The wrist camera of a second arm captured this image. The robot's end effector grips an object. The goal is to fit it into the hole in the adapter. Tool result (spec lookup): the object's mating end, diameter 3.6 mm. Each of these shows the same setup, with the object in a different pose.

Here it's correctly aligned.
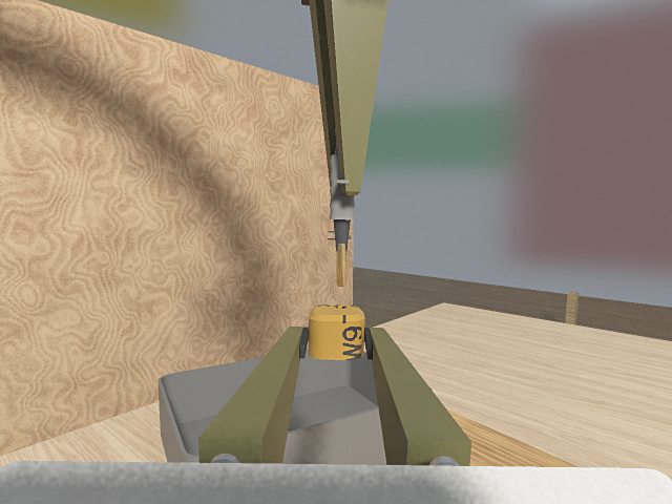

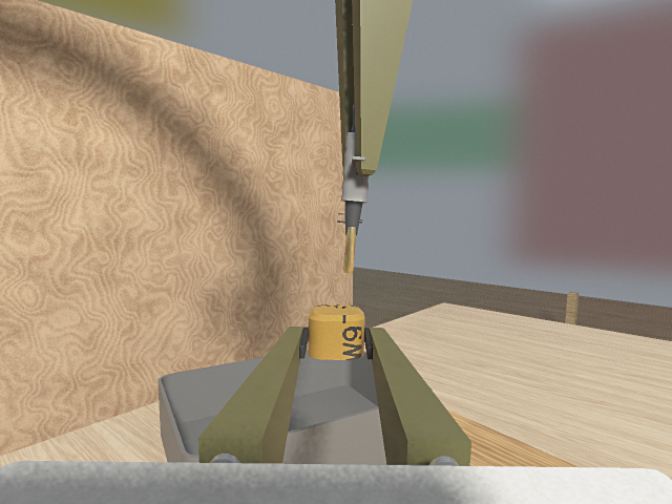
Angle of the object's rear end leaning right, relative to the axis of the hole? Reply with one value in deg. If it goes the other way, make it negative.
4
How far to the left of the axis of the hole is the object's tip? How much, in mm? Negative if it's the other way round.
-2.5

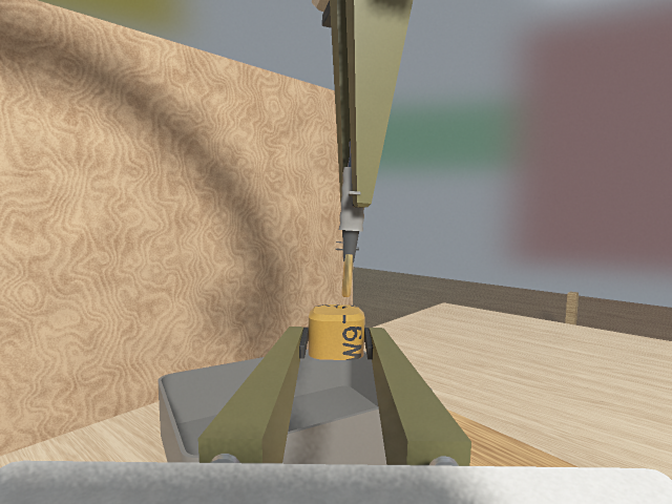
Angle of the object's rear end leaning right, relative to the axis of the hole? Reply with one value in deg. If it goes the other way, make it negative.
3
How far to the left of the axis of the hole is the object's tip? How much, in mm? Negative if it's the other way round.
-2.0

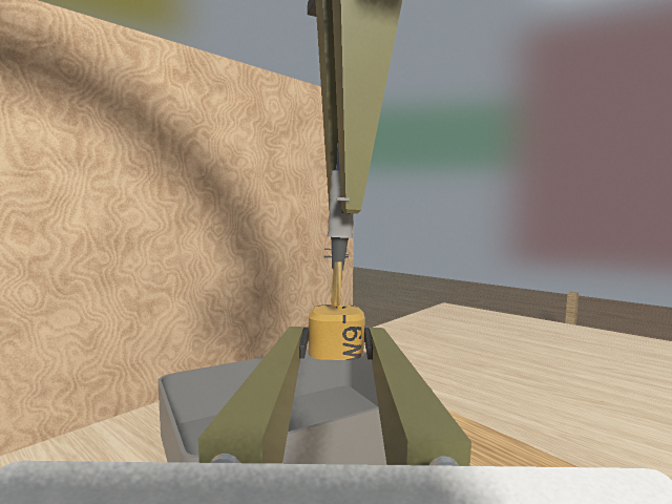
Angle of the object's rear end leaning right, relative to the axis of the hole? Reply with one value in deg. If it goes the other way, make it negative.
3
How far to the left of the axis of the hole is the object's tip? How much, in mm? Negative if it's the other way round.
2.0

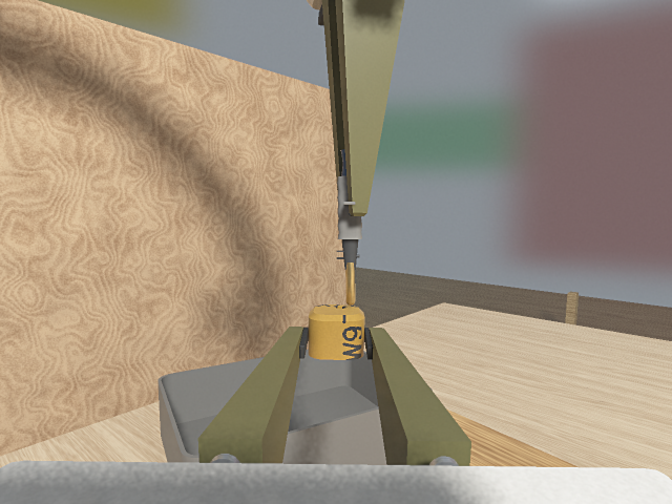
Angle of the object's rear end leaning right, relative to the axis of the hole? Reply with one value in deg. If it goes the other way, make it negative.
-1
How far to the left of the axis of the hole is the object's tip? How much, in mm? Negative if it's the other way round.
-3.8

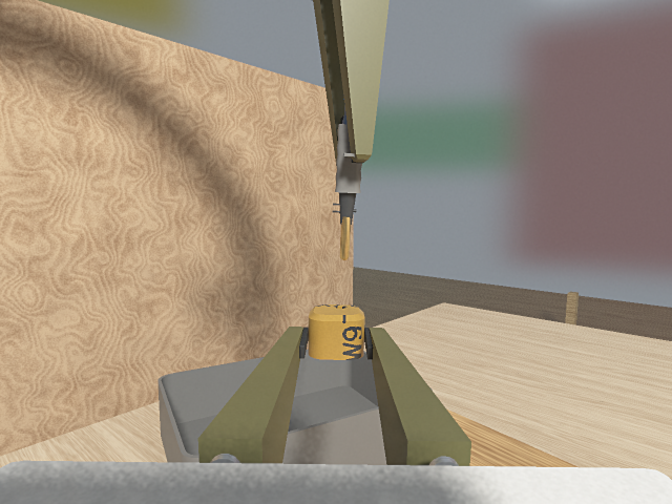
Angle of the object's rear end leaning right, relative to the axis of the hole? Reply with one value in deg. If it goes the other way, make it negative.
2
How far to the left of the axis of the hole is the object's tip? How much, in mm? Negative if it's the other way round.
-1.0
